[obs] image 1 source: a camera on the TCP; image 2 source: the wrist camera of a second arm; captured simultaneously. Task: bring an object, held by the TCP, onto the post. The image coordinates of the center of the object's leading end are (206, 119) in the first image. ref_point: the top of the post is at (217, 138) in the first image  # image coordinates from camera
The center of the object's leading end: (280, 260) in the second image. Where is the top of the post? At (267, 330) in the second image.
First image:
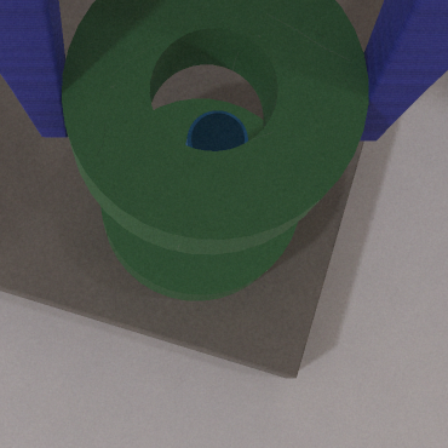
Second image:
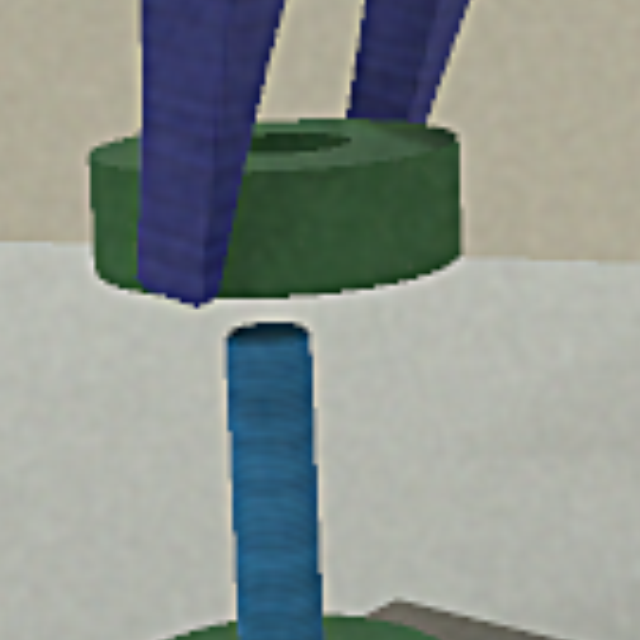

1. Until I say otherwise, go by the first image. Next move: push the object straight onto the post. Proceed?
Yes. It's lined up and straight, so push it straight on.
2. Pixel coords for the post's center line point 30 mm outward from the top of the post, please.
(248, 42)
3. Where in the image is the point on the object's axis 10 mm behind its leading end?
(213, 90)
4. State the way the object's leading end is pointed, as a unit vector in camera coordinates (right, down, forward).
[0.06, 0.11, 0.99]
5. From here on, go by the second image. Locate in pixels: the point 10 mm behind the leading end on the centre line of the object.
(275, 147)
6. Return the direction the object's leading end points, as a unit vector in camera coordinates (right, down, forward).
[0.04, 1.00, 0.08]
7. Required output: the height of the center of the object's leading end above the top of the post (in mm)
6 mm
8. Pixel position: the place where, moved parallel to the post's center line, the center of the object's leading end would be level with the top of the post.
(282, 326)
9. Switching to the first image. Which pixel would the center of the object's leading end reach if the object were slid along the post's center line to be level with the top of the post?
(202, 134)
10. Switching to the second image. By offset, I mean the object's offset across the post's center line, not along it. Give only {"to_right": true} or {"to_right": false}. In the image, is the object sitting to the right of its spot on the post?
{"to_right": true}
